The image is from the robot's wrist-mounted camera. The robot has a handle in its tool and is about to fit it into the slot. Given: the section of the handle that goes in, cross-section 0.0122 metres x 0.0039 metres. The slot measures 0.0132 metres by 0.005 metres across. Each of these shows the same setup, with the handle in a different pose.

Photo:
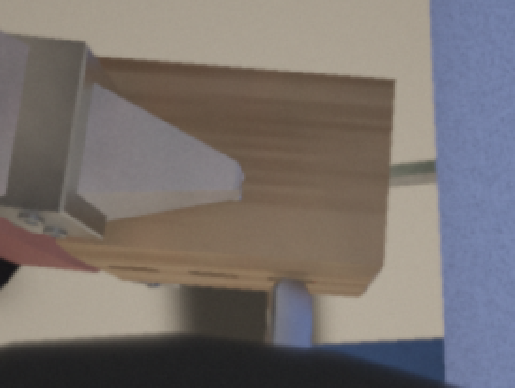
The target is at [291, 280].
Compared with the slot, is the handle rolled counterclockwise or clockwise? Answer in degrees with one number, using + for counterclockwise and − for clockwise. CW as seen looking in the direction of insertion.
-30
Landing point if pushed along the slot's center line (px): [291, 275]

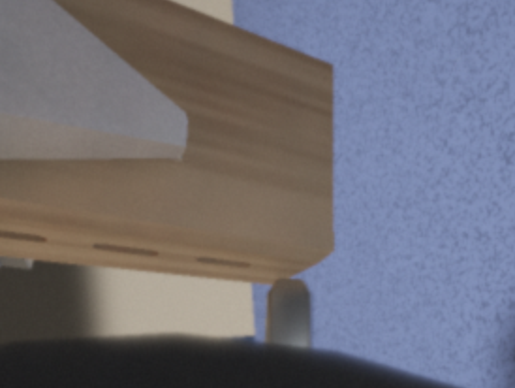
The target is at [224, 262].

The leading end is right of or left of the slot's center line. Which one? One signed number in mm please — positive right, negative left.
16

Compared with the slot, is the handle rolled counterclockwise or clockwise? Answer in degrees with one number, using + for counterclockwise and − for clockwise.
20
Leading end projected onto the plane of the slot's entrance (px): [291, 270]

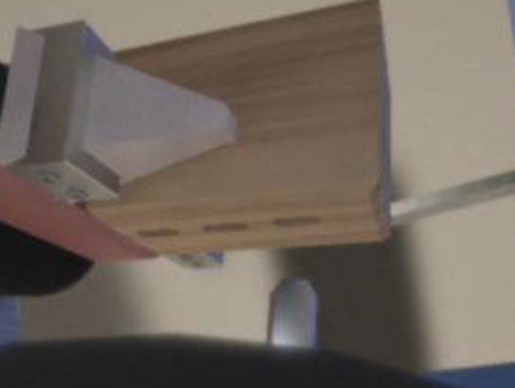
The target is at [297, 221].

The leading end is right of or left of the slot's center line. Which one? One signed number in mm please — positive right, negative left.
0

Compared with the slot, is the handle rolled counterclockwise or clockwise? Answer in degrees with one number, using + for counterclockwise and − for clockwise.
-15
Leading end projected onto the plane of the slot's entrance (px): [296, 218]

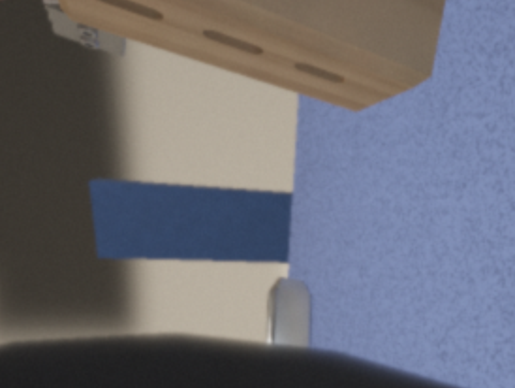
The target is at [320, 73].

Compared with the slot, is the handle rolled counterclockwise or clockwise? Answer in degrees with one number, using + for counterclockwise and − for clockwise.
-1
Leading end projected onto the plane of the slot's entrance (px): [320, 66]

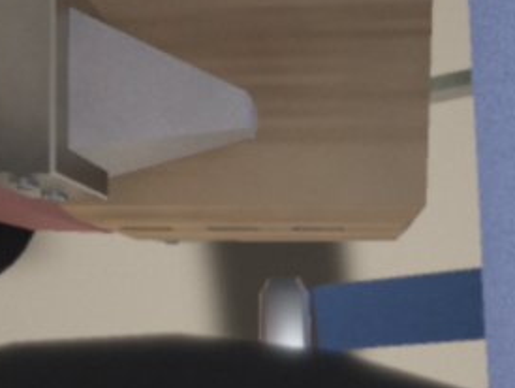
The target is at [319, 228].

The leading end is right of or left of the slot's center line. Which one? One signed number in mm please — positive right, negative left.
-8

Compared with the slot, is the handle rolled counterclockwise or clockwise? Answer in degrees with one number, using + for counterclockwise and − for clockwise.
-4
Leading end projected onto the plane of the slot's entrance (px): [284, 228]

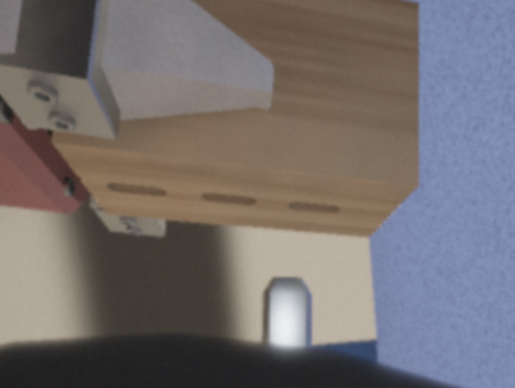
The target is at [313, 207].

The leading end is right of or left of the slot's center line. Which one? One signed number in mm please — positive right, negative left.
-6

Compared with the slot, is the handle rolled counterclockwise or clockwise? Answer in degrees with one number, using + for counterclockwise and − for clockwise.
-1
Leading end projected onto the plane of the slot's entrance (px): [289, 202]

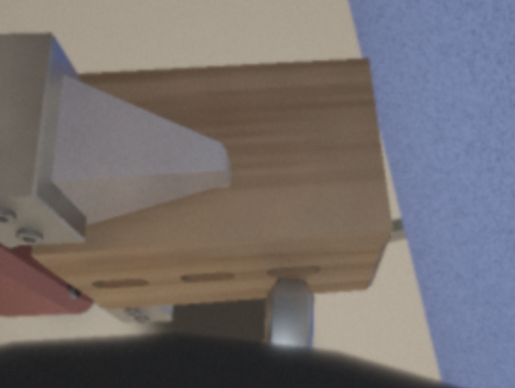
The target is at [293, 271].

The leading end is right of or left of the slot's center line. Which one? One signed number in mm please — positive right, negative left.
-1

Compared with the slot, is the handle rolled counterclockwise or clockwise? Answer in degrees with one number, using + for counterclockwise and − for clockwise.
-6
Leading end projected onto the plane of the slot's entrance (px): [291, 276]

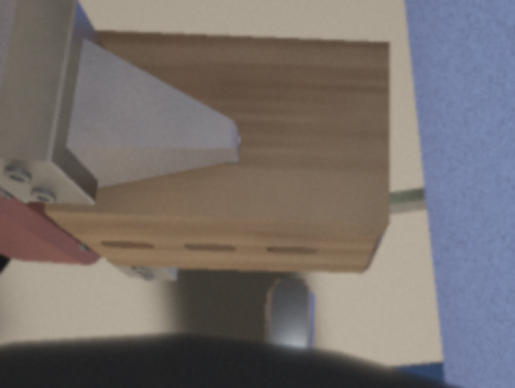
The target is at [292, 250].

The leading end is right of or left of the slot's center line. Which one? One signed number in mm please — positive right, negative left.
0

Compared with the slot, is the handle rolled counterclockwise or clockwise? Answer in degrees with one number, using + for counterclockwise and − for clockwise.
0
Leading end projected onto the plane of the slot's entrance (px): [292, 250]
